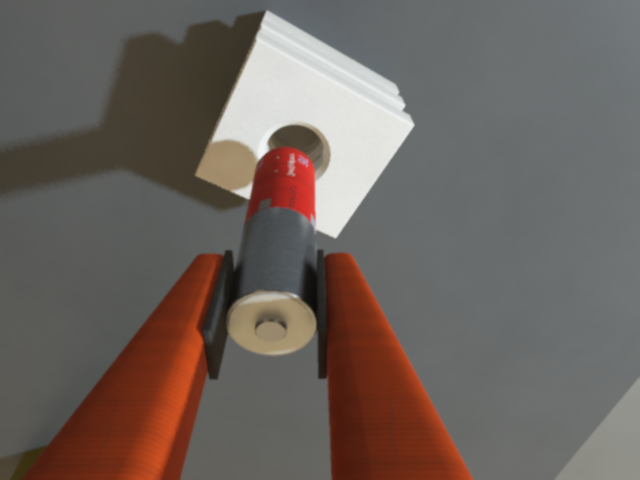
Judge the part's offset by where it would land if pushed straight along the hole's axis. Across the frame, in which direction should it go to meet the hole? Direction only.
right
